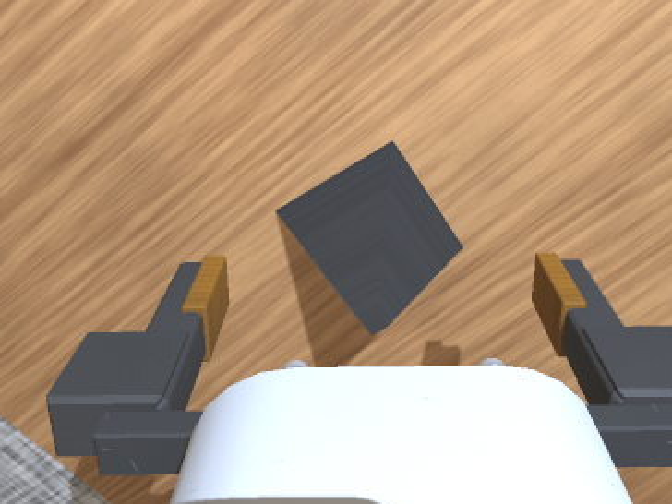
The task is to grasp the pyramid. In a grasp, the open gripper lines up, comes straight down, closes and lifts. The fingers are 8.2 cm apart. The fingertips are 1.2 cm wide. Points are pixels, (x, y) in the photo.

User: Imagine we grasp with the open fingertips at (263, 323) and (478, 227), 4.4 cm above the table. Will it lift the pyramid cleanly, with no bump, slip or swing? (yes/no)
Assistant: yes
